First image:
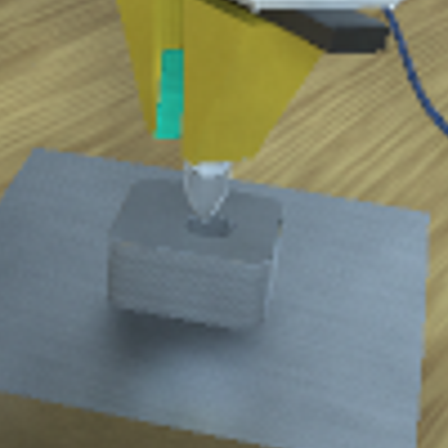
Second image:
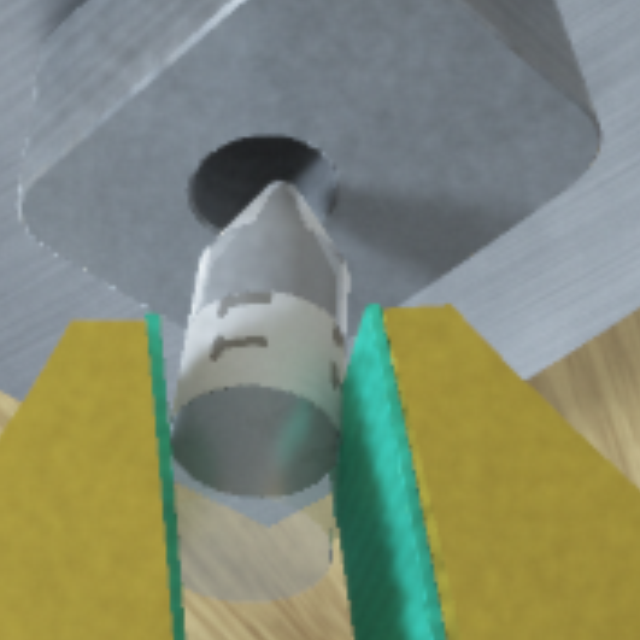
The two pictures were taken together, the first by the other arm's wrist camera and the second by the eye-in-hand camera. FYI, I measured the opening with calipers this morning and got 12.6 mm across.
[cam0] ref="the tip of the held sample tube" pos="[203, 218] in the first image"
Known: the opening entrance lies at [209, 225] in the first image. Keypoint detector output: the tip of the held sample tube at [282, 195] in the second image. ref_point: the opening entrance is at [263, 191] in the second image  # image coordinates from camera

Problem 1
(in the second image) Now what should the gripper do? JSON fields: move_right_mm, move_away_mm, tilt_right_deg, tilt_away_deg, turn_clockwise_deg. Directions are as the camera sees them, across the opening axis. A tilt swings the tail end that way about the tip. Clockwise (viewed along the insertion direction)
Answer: {"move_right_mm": -1.5, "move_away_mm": 0.9, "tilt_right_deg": 6, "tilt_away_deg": 7, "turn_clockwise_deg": 0}
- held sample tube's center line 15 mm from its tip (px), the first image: [207, 174]
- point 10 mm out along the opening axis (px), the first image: [212, 192]
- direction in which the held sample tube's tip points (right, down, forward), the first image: [0.08, 0.74, 0.67]
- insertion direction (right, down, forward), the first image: [0.02, 0.83, 0.55]
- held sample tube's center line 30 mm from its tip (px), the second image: [251, 463]
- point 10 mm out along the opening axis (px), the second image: [268, 277]
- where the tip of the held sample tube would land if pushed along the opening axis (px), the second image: [281, 183]
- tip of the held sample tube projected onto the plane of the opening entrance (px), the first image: [203, 223]
